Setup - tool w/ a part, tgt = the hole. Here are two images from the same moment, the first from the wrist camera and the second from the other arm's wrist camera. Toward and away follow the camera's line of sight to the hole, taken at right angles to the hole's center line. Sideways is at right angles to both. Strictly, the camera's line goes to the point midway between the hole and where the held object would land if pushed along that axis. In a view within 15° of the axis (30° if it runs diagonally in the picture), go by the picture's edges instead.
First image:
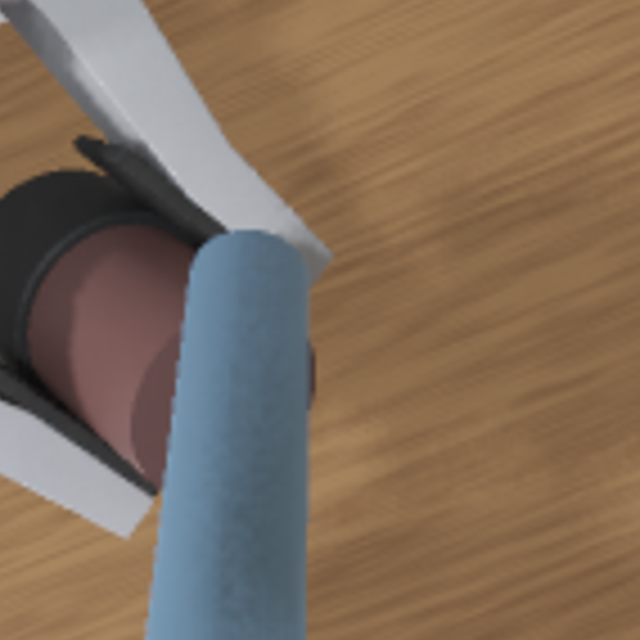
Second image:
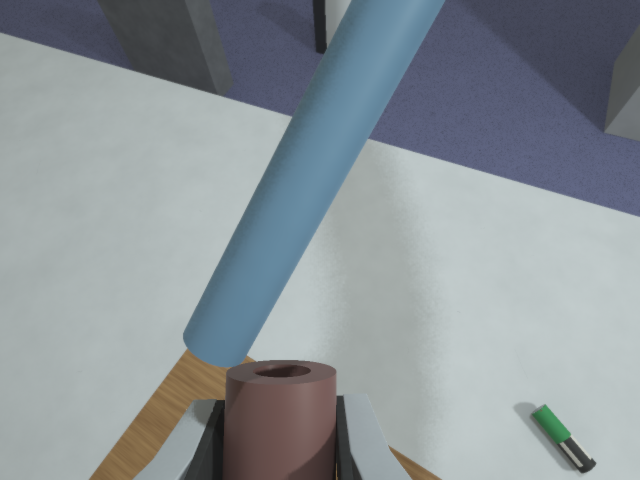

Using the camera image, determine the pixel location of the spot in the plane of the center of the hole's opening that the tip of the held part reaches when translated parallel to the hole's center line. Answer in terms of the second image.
(213, 387)

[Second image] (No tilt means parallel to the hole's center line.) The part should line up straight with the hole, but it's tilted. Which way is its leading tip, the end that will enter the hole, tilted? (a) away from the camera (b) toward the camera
a

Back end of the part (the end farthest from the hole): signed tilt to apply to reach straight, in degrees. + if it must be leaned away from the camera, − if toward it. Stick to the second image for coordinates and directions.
25°

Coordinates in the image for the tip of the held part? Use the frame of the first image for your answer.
(249, 281)

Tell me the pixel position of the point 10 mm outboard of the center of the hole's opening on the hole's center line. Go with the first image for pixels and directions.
(274, 440)

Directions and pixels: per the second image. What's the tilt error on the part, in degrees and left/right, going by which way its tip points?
24° left

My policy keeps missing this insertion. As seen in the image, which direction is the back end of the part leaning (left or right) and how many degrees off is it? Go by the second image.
Right, 24 degrees

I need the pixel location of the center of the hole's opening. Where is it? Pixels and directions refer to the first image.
(226, 402)

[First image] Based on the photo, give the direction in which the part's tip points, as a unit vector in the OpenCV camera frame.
[-0.02, -0.56, 0.83]

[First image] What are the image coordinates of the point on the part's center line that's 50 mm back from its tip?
(229, 599)

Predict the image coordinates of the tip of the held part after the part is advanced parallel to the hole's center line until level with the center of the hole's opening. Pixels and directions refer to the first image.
(209, 254)

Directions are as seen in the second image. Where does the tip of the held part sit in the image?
(215, 343)

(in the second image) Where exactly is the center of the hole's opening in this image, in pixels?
(282, 370)

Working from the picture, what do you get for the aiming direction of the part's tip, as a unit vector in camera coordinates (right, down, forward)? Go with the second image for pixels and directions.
[-0.48, 0.85, 0.22]

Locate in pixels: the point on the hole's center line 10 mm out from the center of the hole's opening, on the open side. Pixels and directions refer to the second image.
(283, 325)

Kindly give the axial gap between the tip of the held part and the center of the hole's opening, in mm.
8 mm

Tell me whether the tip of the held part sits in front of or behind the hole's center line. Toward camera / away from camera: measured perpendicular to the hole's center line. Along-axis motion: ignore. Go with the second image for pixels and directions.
in front

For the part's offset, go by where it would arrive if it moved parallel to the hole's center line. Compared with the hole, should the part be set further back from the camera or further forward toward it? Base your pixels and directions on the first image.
Further back

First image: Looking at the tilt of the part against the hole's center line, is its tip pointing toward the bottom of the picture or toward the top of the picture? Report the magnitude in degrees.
up, 27 degrees

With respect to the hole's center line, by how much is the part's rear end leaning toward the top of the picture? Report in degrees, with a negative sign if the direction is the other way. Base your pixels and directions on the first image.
-27
